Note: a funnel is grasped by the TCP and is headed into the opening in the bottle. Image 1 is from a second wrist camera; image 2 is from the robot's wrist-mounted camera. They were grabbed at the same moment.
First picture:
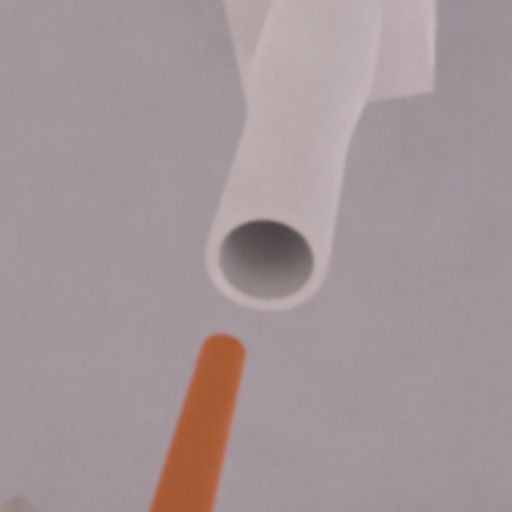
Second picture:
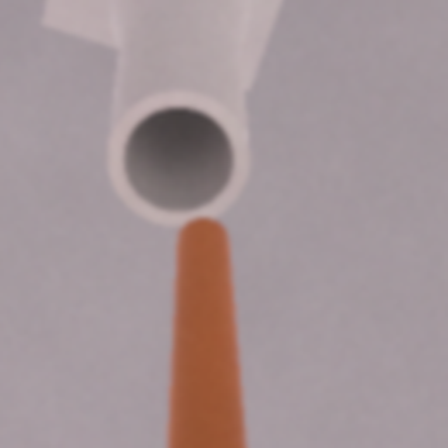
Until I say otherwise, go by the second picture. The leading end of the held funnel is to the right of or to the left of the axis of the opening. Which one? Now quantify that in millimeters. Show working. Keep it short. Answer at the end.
Tip at (203,241), opening at (178,160)
Gap along the axis ≈ 23.2 mm
Pushed straight in, it lands at (201,154)
Its miss has a component of 22.5 px to the right
Scale that way ≈ 8.53 px/mm
Offset = 22.5 / 8.53 = 2.6 mm
=> right, 2.6 mm
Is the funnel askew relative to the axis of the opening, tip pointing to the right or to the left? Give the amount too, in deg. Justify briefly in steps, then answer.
Tip at (203,241)
30 mm back along its center line: (205,391)
If it were straight, that would be at (206,391)
The difference has a component of 0.8 px to the left
At about 11.37 px/mm, that's 0.8 / 11.37 = 0.1 mm
Its back end leans asin(0.1 / 30) = 0° that way
=> 0°
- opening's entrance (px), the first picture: (265,261)
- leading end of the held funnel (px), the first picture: (223,352)
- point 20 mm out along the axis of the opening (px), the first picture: (243,349)
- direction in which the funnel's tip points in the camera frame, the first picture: [0.28, -0.62, 0.73]
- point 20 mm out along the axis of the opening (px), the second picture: (178,235)
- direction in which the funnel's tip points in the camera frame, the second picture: [-0.01, -0.59, 0.80]
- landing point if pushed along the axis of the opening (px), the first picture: (251,248)
